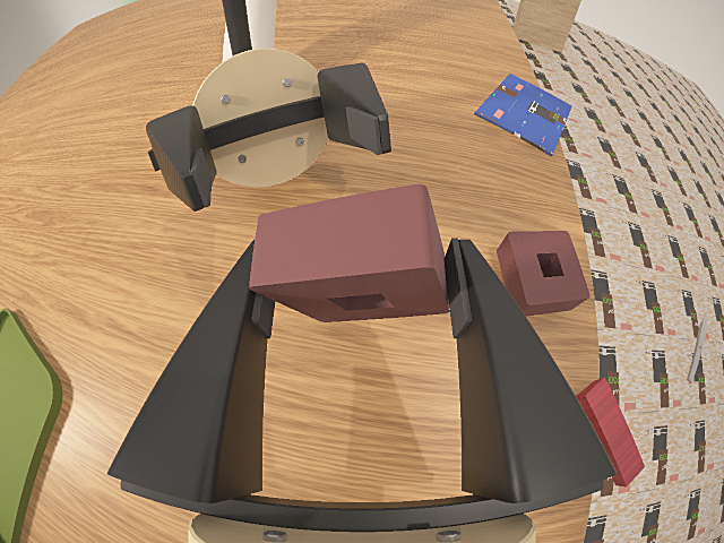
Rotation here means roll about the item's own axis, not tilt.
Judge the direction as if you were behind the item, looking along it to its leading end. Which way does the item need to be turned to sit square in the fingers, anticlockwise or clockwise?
clockwise
